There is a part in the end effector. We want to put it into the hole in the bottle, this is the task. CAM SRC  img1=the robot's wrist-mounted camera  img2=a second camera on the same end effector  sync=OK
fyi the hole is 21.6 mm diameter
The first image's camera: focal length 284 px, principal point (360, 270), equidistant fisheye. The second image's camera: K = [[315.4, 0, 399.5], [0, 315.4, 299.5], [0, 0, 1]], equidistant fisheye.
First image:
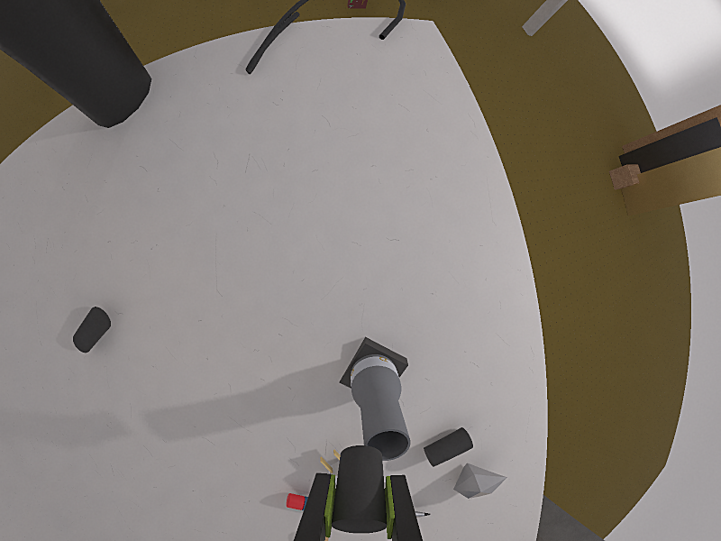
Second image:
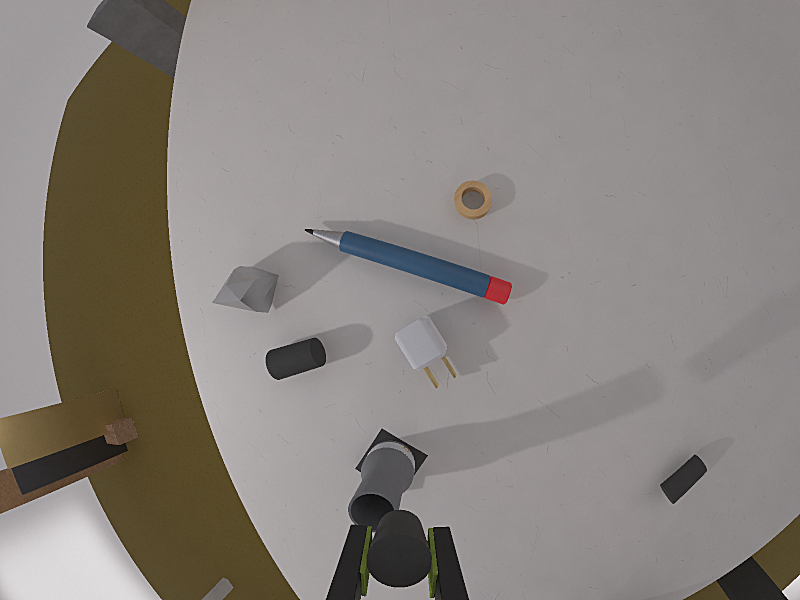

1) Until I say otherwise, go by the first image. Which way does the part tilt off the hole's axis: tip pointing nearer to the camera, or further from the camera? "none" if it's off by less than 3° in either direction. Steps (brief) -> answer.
Tip at (361, 456)
30 mm back along its center line: (359, 511)
If it were straight, that would be at (365, 504)
The difference has a component of 7.3 px further from the camera
At about 1.2 px/mm, that's 7.3 / 1.2 = 6.1 mm
Its rear end leans asin(6.1 / 30) = 12° that way, so its tip points nearer to the camera
=> Nearer

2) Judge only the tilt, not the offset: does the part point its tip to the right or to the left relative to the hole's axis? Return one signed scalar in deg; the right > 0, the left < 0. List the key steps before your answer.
Tip at (361, 456)
30 mm back along its center line: (359, 511)
If it were straight, that would be at (365, 504)
The difference has a component of 7.3 px to the left
At about 2.45 px/mm, that's 7.3 / 2.45 = 3.0 mm
Its rear end leans asin(3.0 / 30) = 6° that way, so its tip points to the right
=> 6

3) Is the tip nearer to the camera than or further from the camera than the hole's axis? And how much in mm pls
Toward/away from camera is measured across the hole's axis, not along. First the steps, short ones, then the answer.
The first image: tip at (361, 456), hole at (387, 445)
The second image: tip at (400, 529), hole at (372, 512)
Let g be the gap along the axis, d the offset away from the first image's camera, and s the offset to the right in the first image
s ≈ -13.7 mm
In the first image it looks 2.9 mm out along the axis: 0.71 g + 0.7 d + 0.04 s = 2.9
In the second image it looks 3.6 mm out along the axis: 0.5 g - 0.79 d + 0.36 s = 3.6
Solving: g = 9.5 mm, d = -4.8 mm
=> Nearer, 4.8 mm

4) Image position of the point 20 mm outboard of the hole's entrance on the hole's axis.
(393, 473)

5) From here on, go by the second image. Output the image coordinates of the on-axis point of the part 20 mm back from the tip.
(399, 544)

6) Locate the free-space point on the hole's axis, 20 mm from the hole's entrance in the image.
(364, 533)

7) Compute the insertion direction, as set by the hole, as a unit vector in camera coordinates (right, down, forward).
[0.09, 0.18, 0.98]

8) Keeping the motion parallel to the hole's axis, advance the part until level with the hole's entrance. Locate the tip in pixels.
(401, 519)

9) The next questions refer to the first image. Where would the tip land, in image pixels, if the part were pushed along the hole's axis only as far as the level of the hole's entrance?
(360, 443)
